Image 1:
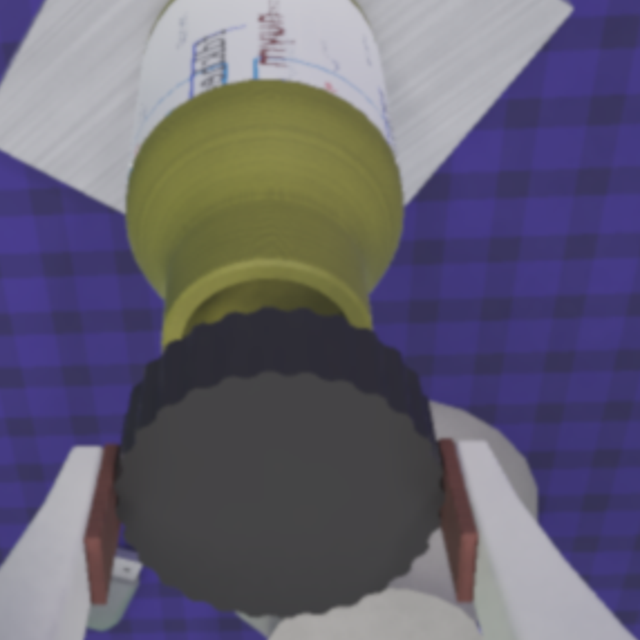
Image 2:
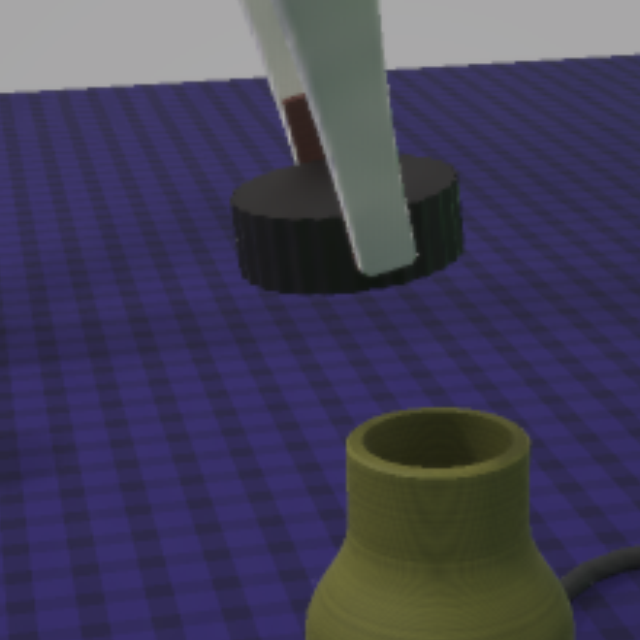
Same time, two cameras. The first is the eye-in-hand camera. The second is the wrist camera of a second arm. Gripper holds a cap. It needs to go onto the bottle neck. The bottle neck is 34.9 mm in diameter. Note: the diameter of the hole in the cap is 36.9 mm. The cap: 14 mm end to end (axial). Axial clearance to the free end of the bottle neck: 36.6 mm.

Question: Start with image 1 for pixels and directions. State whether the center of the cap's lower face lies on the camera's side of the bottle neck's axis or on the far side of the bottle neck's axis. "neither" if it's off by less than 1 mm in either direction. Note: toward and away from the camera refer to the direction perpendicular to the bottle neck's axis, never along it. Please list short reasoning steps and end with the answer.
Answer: Image 1: leading end at (277, 436), bottle neck at (267, 348)
Image 2: leading end at (352, 257), bottle neck at (437, 438)
Let g be the gap along the axis, d the offset away from image 1's camera, and s the offset to the right in image 1
s ≈ 1.1 mm
In image 1 it looks 11.6 mm out along the axis: 0.64 g + 0.77 d = 11.6
In image 2 it looks 32.9 mm out along the axis: 0.93 g + 0.09 d + 0.36 s = 32.9
Solving: g = 36.4 mm, d = -15.2 mm
Answer: camera's side

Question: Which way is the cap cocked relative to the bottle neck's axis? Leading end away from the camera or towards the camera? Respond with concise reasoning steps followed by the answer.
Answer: If it were straight, the cap would be seen about 44° from end-on
It's seen about 39° from end-on
Its tail end leans 44 - 39 = 5° towards the camera, so its leading end points away from the camera
Answer: away

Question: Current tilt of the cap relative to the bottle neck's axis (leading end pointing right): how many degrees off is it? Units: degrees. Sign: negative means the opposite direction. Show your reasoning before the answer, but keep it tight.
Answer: Leading end at (277, 436)
10 mm back along its center line: (278, 486)
If it were straight, that would be at (278, 491)
The difference has a component of 0.5 px left
At about 7.94 px/mm, that's 0.5 / 7.94 = 0.1 mm
Its tail end leans asin(0.1 / 10) = 1° that way, so its leading end points right
Answer: 1

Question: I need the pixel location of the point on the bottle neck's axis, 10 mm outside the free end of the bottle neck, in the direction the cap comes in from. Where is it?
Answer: (268, 389)

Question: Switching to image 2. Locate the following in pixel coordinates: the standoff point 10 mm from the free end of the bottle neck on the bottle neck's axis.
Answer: (437, 389)

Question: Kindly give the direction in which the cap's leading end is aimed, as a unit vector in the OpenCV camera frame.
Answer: [0.11, 0.93, 0.36]

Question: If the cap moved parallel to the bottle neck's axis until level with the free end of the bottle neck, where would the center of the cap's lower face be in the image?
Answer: (356, 445)

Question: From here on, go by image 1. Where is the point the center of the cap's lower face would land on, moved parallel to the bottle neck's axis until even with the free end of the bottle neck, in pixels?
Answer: (271, 272)
